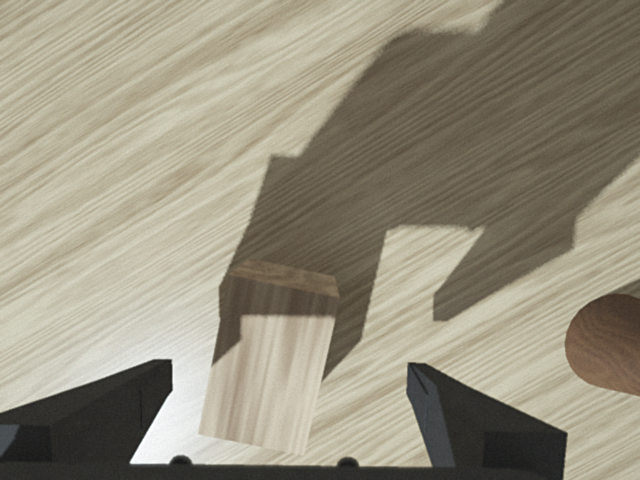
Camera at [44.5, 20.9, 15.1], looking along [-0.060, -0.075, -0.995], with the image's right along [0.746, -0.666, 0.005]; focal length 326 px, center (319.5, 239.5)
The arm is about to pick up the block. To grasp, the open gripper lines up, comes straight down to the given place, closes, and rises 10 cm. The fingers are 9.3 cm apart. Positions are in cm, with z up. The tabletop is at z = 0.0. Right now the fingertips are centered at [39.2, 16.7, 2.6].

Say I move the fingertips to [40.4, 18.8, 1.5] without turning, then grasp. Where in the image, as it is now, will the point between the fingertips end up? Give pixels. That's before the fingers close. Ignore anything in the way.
[278, 309]

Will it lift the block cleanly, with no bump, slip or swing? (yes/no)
yes

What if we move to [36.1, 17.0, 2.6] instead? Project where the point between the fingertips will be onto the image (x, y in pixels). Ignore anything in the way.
[226, 419]
